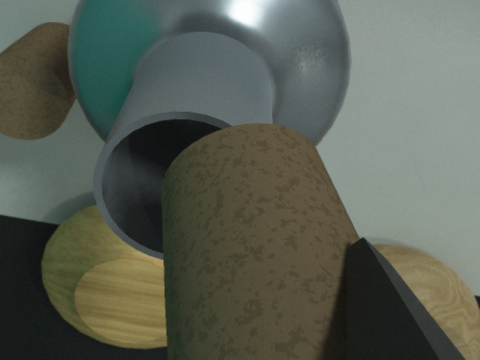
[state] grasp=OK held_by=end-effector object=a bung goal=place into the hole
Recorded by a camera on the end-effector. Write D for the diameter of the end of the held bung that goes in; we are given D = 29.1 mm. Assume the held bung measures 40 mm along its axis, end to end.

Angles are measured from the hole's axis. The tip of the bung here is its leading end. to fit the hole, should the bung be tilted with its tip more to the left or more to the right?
right
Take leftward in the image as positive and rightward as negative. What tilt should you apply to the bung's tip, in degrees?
-15.1°
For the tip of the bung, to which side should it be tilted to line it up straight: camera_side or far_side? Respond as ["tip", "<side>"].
["tip", "far_side"]
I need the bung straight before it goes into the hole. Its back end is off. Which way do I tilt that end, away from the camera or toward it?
Toward the camera.
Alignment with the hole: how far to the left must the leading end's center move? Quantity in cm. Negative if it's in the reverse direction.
1.0
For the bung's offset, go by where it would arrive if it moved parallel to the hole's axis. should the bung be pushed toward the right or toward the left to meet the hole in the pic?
toward the left
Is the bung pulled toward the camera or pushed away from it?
pulled
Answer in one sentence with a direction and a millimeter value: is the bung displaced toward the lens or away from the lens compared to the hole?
It is displaced 10 mm toward the lens.
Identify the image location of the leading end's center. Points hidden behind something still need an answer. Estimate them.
(243, 182)
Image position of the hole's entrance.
(183, 191)
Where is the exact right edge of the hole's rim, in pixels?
(263, 201)
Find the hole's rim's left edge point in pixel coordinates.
(101, 180)
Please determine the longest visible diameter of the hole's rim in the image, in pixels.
164
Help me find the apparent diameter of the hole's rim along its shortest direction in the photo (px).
136
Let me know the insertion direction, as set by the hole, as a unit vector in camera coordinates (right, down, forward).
[-0.02, -0.40, 0.92]
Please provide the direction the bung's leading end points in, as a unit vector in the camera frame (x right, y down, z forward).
[-0.23, -0.63, 0.74]
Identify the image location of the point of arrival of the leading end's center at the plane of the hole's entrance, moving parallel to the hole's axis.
(245, 152)
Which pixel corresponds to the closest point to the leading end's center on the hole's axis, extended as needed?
(176, 223)
